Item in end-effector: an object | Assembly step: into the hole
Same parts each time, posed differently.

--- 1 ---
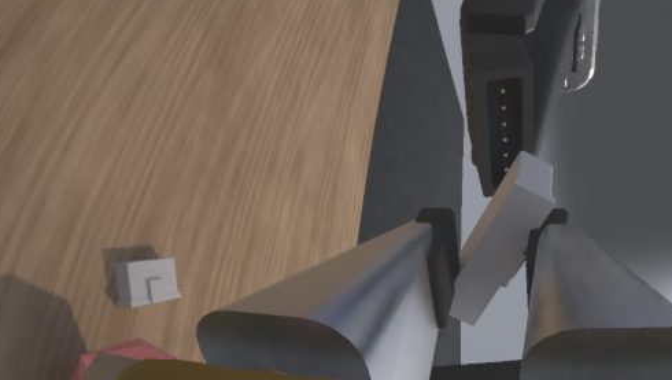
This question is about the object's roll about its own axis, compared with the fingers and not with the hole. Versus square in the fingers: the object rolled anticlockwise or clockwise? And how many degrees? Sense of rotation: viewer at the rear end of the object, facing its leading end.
31° clockwise
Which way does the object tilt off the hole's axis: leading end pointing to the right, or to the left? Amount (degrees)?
13° right
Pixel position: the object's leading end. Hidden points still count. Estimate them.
(501, 216)

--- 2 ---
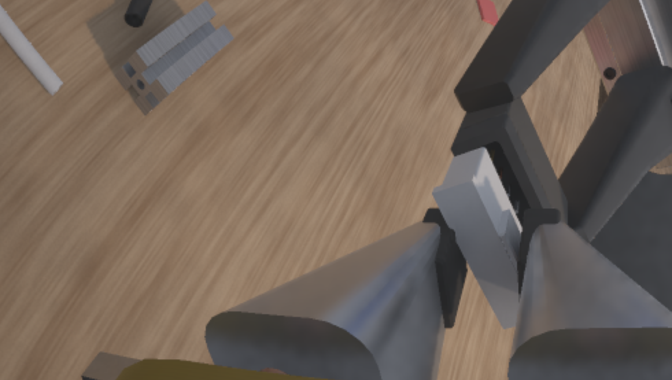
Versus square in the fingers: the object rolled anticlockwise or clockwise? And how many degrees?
19° anticlockwise
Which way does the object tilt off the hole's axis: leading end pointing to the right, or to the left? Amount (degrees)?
0°
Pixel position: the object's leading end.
(498, 215)

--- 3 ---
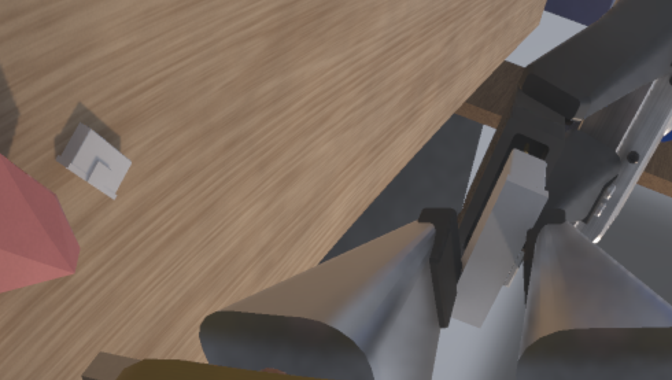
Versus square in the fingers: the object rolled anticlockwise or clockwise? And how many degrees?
26° clockwise
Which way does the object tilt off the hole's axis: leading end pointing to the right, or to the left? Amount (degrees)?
0°
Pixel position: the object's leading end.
(500, 216)

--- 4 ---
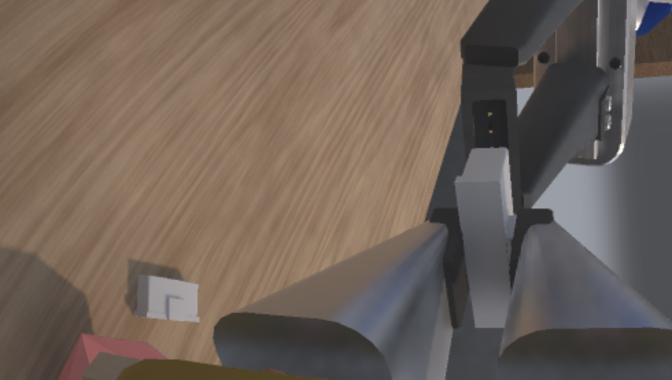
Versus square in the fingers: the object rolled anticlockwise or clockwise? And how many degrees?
2° anticlockwise
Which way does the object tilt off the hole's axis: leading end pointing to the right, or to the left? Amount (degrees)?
8° right
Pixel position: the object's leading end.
(496, 215)

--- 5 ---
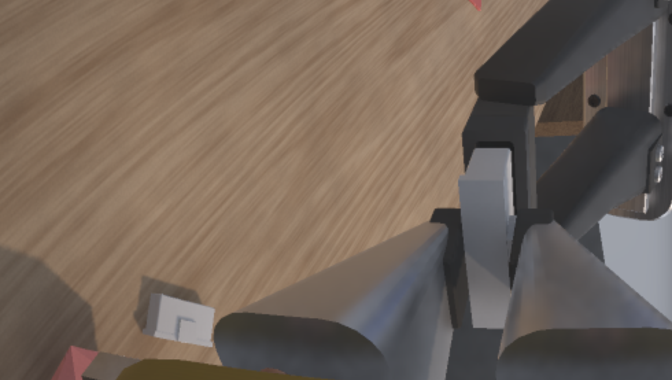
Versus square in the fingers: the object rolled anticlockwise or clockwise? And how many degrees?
0°
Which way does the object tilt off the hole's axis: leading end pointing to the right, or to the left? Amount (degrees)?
0°
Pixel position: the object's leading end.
(496, 216)

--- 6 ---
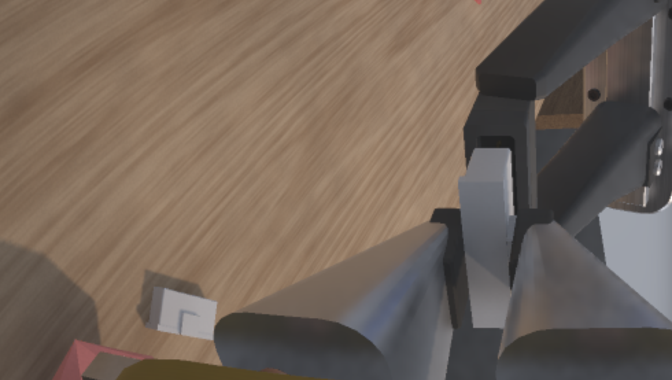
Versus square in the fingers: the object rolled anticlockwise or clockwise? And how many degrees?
0°
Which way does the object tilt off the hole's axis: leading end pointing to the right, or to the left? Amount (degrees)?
0°
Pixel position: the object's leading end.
(496, 215)

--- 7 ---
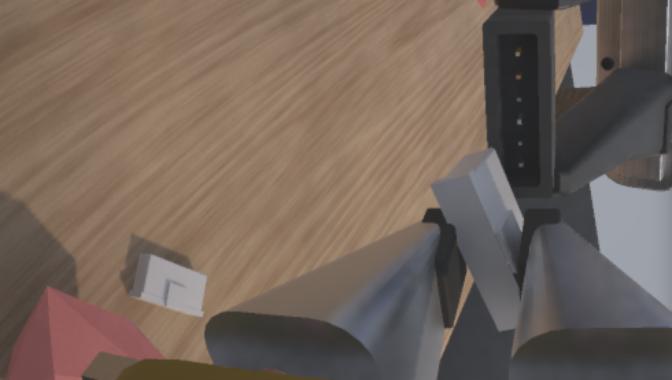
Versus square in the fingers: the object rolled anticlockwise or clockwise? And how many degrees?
20° anticlockwise
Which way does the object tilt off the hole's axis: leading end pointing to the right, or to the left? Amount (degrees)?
8° right
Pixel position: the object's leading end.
(506, 218)

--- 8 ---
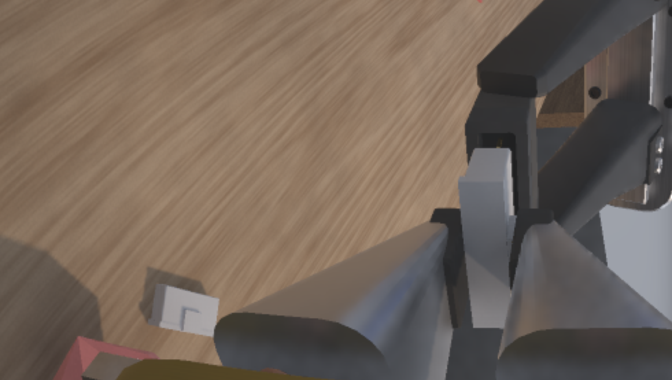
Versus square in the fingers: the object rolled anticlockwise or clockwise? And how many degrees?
0°
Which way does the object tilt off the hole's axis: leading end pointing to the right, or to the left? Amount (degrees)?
0°
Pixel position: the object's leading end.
(496, 215)
